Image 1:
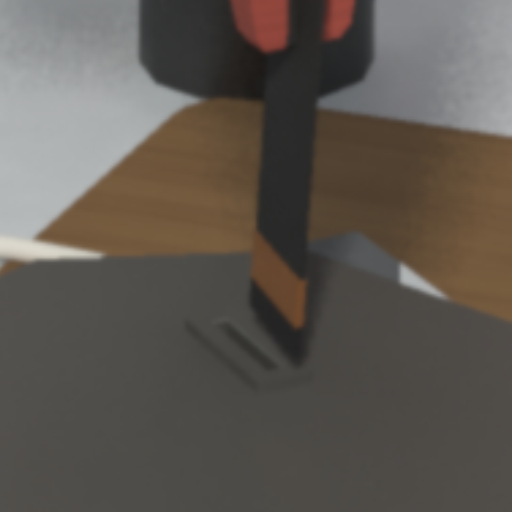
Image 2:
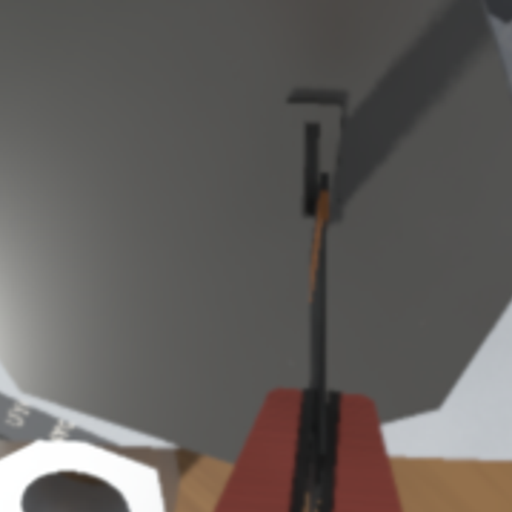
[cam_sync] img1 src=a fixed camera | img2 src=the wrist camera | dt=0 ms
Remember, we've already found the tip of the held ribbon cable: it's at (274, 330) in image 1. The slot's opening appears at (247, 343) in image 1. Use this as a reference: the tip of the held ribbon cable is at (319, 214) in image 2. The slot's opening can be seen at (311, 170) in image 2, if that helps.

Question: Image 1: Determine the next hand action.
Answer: Swing the held ribbon cable's back end 3.3° left and 2.6° farther from the camera, pivoting on its leading end. Turn it 4.9° counterclockwise, as seen from its back end. Shift the held ribbon cable 3.2 mm left and 3.4 mm farther from the camera. Then slide it straight in.
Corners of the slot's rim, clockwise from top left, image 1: (213, 321), (227, 318), (281, 365), (268, 369)
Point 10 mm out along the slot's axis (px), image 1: (247, 266)
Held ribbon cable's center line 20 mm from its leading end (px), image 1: (285, 177)
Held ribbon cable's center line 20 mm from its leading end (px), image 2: (318, 313)
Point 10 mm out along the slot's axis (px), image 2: (308, 211)
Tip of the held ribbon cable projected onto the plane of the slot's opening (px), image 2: (320, 200)
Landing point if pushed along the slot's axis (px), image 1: (274, 356)
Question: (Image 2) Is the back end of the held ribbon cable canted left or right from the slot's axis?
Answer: Right
